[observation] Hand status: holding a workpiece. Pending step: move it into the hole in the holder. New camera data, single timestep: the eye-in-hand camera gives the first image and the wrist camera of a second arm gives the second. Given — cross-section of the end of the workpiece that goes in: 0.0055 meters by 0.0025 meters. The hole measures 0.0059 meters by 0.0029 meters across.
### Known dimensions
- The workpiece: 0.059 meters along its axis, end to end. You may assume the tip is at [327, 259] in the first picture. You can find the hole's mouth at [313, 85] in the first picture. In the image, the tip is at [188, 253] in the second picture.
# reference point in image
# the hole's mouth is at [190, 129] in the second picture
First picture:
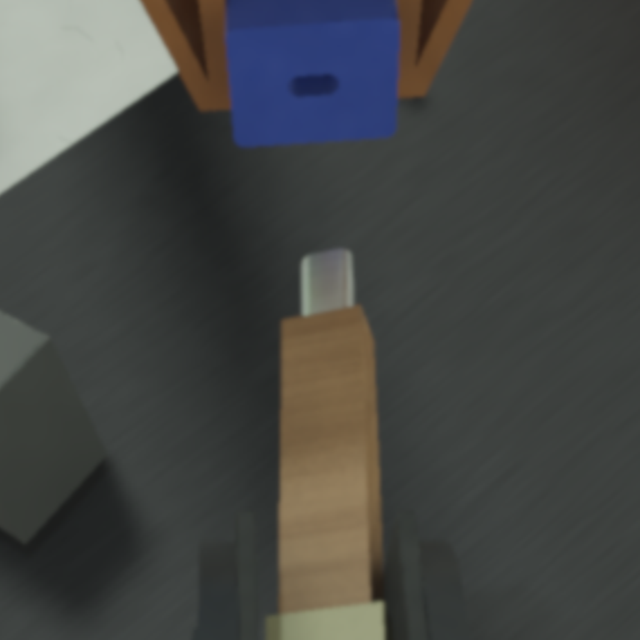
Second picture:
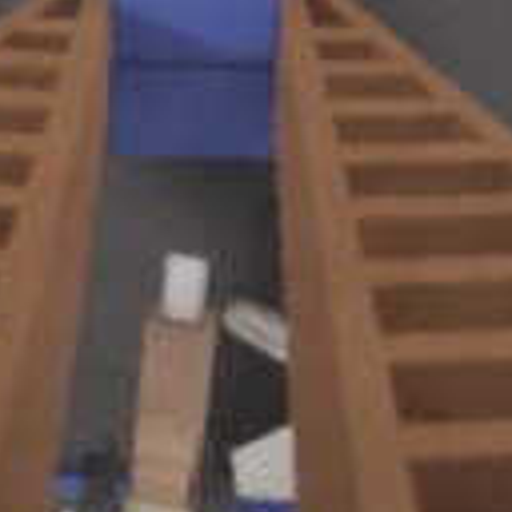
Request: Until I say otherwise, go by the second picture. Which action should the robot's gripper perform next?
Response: Swing the workpiece's tail end 2 degrees right and 2 degrees closer to the camera, pivoting on its tip. Roll it 14 degrees clockwise, as seen from its tail end. Shift the workpiece 6.6 mm closer to the camera. Then slide it straight in.
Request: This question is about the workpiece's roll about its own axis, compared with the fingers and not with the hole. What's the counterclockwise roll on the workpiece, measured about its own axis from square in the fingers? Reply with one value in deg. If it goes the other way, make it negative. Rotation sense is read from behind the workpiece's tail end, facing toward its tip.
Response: 19
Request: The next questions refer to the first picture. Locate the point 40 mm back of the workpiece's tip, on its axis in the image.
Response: [332, 579]
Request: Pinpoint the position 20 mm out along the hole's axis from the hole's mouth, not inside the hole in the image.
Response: [322, 203]
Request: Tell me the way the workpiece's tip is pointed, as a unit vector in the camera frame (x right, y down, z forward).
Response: [0.04, -0.82, 0.57]
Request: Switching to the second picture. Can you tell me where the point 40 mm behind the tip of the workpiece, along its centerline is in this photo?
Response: [165, 472]
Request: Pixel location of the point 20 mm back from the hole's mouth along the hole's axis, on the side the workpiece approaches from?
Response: [184, 267]
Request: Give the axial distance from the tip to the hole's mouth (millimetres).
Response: 21.6 mm
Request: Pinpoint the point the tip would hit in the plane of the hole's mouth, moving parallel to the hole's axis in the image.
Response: [194, 108]
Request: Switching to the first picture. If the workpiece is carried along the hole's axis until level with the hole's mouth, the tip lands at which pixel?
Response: [317, 131]
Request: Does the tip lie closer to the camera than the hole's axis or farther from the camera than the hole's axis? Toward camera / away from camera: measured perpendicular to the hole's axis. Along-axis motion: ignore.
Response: Farther
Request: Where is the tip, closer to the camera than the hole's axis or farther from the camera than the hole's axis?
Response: Farther
